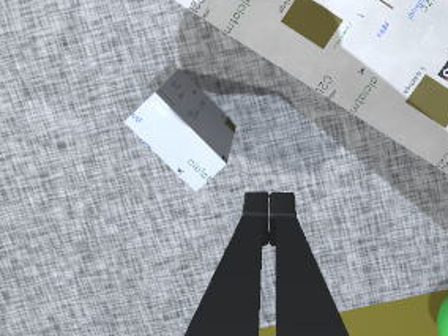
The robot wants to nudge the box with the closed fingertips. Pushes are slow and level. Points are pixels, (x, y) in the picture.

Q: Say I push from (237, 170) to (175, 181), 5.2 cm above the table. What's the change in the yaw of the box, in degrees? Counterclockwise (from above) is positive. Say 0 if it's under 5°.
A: -30
